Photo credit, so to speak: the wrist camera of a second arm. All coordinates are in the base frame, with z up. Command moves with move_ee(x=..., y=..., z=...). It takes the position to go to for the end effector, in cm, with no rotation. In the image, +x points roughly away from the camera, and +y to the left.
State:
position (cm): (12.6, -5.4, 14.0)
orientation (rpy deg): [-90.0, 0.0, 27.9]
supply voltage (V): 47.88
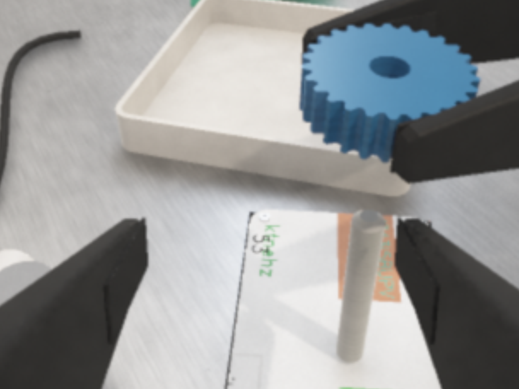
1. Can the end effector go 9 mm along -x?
move_ee(x=11.7, y=-5.4, z=14.0)
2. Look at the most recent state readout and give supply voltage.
47.88 V
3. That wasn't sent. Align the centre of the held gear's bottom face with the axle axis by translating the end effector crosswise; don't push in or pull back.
move_ee(x=11.9, y=-5.3, z=14.0)
